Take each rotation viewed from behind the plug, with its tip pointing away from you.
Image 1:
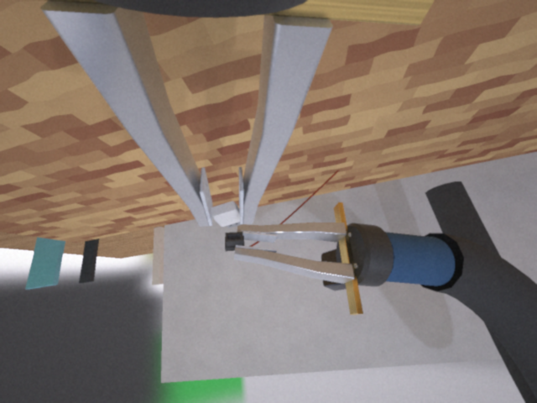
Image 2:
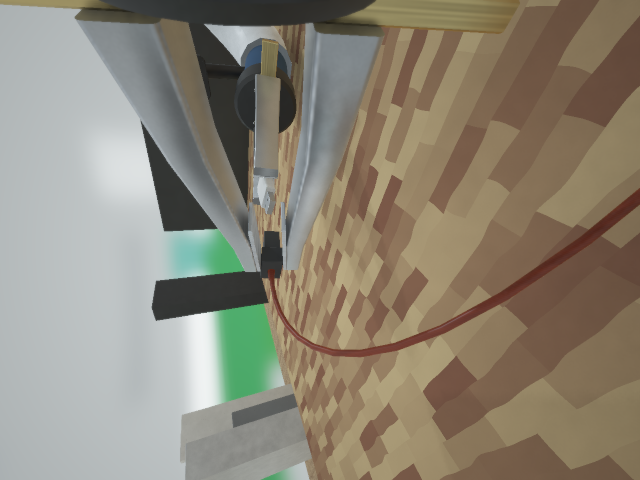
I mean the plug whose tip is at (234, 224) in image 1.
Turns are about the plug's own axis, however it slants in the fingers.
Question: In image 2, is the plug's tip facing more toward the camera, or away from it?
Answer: Toward

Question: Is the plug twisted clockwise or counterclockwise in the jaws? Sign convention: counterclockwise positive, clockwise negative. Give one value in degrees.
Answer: 11.5
